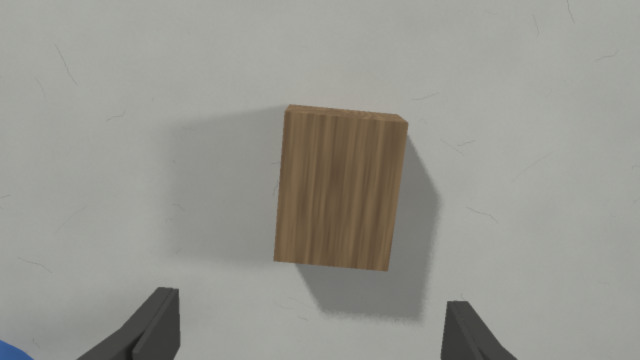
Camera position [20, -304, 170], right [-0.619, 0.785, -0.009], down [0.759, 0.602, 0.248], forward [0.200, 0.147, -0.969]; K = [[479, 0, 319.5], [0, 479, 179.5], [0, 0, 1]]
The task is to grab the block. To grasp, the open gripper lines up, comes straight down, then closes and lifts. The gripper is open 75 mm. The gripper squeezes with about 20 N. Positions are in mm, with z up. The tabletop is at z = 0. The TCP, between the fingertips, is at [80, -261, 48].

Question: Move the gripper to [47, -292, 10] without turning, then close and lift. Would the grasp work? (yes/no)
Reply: yes

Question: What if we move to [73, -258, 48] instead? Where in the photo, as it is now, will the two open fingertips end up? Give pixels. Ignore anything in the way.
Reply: [203, 305] and [468, 317]

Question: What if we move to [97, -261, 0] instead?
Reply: [191, 283] and [384, 292]
